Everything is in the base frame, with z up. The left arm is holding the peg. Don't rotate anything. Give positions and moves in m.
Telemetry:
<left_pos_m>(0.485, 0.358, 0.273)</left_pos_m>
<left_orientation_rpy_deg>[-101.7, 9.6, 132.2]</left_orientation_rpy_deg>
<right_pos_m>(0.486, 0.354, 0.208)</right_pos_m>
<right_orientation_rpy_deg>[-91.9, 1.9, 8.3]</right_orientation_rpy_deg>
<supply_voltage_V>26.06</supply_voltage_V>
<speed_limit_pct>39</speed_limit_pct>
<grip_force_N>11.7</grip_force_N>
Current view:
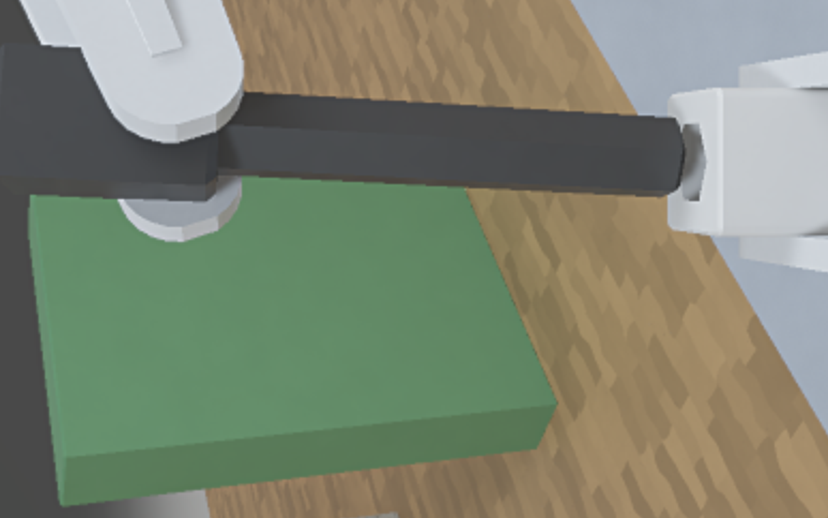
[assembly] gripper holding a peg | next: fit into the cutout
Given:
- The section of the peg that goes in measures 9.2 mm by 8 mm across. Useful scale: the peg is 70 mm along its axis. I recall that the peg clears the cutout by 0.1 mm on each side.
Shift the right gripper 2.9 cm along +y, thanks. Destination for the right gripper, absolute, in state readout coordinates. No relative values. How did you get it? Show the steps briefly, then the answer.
Now at (0.486, 0.354, 0.208)
Move by (0.000, 0.029, 0.000)
x: 0.486 + 0.000 = 0.486
y: 0.354 + 0.029 = 0.383
z: 0.208 + 0.000 = 0.208
Answer: (0.486, 0.383, 0.208)
